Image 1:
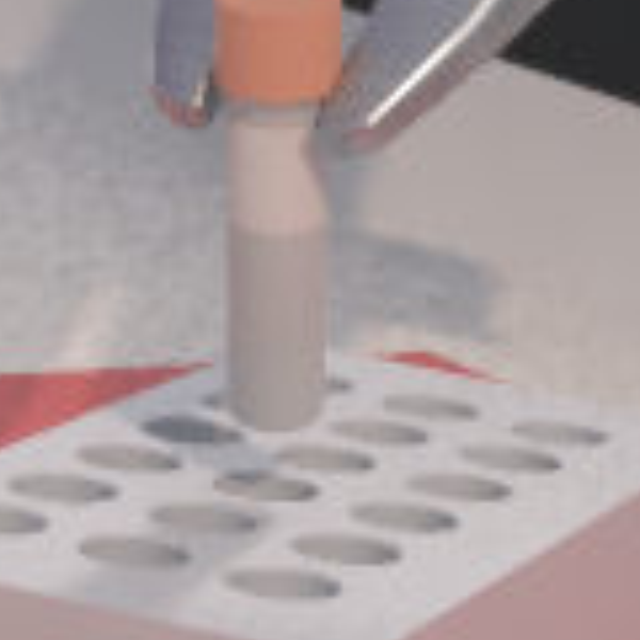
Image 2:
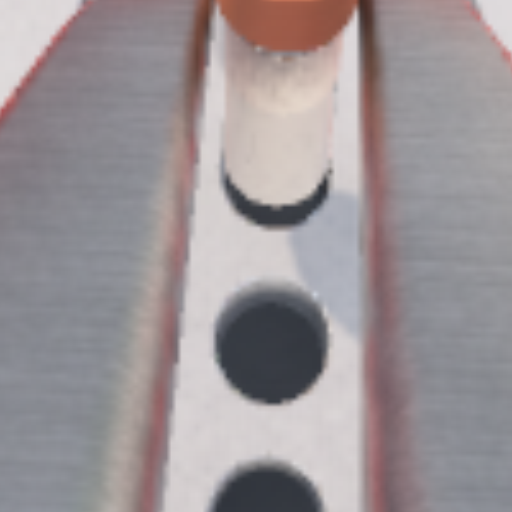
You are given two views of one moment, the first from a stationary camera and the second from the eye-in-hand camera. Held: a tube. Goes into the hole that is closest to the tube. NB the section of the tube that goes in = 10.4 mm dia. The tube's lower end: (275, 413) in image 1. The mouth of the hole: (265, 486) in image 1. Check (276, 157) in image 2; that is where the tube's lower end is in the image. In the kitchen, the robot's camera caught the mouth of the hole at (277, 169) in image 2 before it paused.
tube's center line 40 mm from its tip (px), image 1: (278, 51)
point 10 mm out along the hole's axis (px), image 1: (274, 395)
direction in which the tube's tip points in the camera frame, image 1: [-0.03, 0.89, 0.46]
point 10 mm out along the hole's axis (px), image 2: (278, 149)
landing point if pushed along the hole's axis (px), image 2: (275, 172)
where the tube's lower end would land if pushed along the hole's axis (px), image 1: (267, 486)
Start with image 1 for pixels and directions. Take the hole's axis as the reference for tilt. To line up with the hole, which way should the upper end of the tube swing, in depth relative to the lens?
Away from the lens
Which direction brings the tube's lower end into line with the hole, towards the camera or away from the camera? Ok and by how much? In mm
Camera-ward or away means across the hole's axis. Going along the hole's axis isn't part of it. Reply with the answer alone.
towards, 0.2 mm
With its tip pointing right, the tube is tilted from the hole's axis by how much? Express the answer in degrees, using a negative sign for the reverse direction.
5
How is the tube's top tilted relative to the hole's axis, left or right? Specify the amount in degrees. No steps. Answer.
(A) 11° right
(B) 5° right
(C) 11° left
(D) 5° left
D
